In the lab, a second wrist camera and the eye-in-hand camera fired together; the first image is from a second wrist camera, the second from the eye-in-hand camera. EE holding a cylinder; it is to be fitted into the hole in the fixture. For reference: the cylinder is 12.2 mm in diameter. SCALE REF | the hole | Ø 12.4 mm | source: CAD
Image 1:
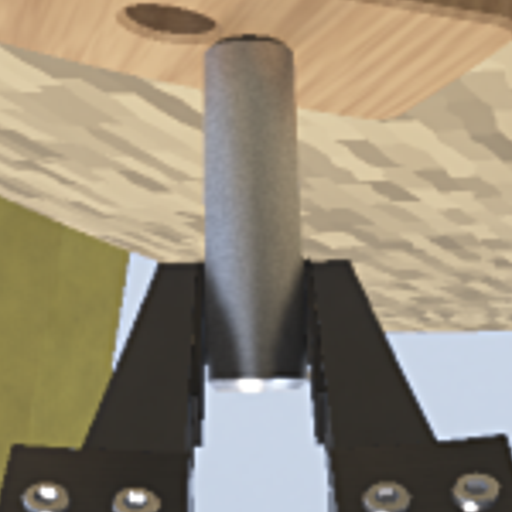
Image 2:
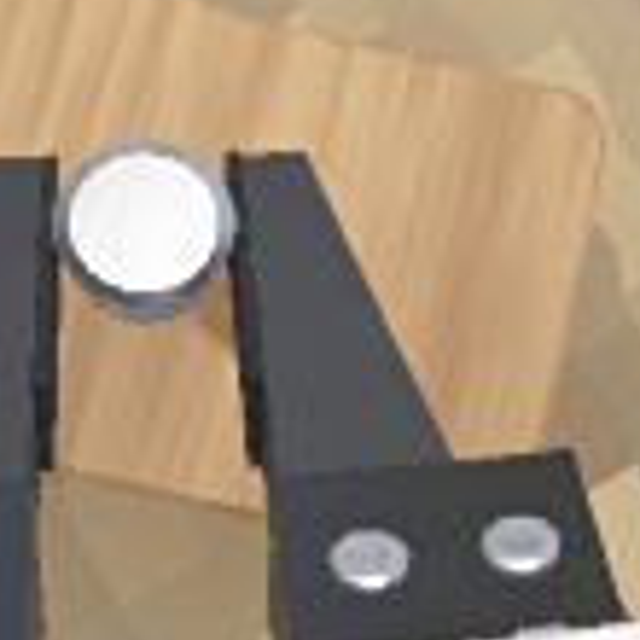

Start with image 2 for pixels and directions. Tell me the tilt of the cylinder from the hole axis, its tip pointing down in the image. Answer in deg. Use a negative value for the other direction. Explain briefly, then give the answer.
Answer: Tip at (144, 262)
30 mm back along its center line: (144, 239)
If it were straight, that would be at (197, 242)
The difference has a component of 2.1 px up in the image
At about 12.36 px/mm, that's 2.1 / 12.36 = 0.2 mm
Its rear end leans asin(0.2 / 30) = 0° that way
=> 0
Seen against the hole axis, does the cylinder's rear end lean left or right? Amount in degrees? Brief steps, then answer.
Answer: Tip at (144, 262)
30 mm back along its center line: (144, 239)
If it were straight, that would be at (197, 242)
The difference has a component of 52.6 px left
At about 13.33 px/mm, that's 52.6 / 13.33 = 3.9 mm
Its rear end leans asin(3.9 / 30) = 7° that way, so its tip points right
=> Left, 7 degrees
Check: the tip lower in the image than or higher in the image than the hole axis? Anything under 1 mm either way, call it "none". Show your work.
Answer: Tip at (144, 262), hole at (262, 289)
Gap along the axis ≈ 0.7 mm
Pushed straight in, it lands at (143, 262)
Its miss has a component of 26.1 px up in the image
Scale that way ≈ 10.22 px/mm
Offset = 26.1 / 10.22 = 2.6 mm
=> Higher
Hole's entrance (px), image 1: (169, 25)
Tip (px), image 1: (248, 46)
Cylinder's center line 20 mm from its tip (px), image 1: (251, 187)
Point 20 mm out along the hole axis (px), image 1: (146, 165)
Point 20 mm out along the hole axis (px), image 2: (309, 279)
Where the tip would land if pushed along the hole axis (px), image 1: (248, 41)
